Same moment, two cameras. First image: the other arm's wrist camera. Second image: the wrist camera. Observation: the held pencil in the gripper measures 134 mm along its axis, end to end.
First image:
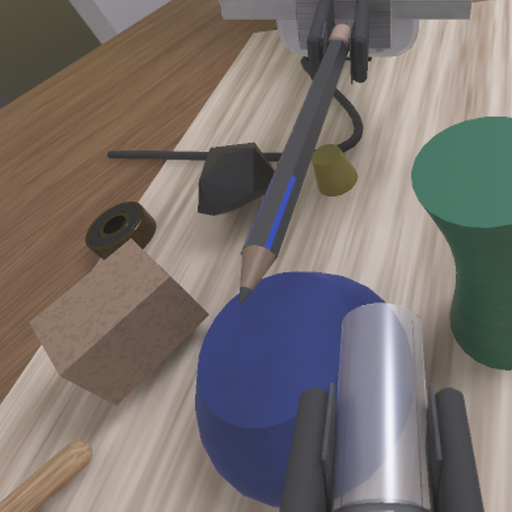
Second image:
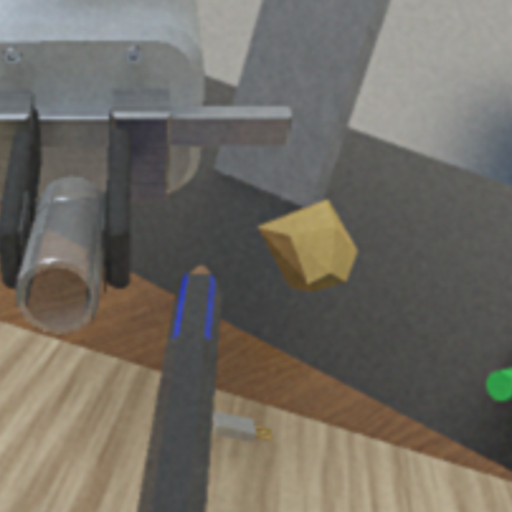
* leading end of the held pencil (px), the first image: (240, 302)
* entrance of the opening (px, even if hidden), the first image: (381, 324)
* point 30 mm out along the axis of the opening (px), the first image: (381, 228)
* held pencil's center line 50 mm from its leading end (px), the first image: (295, 159)
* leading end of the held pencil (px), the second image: (202, 265)
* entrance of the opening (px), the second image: (57, 298)
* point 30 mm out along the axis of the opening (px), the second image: (45, 366)
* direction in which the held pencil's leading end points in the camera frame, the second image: [0.13, -0.43, 0.89]
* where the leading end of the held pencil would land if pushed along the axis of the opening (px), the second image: (201, 264)
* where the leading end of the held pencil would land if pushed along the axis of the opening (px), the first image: (240, 305)
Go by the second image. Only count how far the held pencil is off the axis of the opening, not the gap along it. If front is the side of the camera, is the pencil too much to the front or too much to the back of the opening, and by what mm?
Too much to the front, 8.8 mm.
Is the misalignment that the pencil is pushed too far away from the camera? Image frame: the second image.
No
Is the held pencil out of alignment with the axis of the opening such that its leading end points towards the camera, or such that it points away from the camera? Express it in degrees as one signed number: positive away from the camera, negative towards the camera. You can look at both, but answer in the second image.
0
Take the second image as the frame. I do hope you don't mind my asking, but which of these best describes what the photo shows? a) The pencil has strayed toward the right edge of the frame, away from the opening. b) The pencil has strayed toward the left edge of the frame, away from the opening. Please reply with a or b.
a
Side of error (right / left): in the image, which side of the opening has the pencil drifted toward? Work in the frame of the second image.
Right
